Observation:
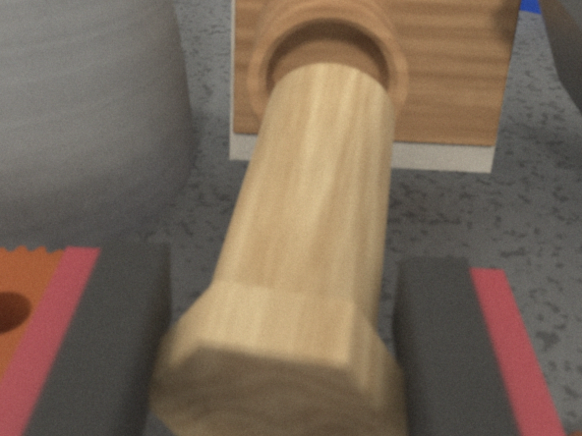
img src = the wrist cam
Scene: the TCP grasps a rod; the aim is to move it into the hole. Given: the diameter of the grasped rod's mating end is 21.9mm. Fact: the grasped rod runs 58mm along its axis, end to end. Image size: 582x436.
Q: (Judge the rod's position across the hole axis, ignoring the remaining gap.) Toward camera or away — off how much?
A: 0.9 mm away from the camera.

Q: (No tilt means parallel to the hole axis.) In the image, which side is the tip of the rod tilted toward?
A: Right

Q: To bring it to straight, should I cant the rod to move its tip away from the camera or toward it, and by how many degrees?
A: Tip away from the camera, 11°
